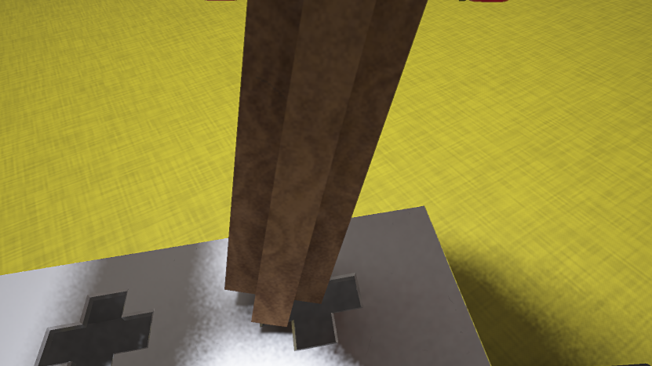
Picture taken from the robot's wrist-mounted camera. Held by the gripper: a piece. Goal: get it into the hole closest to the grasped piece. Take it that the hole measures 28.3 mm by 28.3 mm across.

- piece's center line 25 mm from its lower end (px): [289, 221]
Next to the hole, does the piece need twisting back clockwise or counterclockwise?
counterclockwise
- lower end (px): [276, 283]
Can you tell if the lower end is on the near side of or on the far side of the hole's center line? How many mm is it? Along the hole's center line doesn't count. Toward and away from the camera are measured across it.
5.5 mm to the far side
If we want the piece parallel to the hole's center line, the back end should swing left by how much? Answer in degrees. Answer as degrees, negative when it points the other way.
18
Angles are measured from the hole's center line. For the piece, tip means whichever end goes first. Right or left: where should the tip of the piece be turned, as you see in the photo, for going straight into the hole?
right
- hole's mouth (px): [310, 298]
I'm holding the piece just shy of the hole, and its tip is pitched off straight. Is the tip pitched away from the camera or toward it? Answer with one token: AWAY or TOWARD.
TOWARD
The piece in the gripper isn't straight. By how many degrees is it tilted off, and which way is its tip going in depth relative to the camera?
2°, tip toward the camera
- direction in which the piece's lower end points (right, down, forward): [-0.25, 0.73, 0.64]
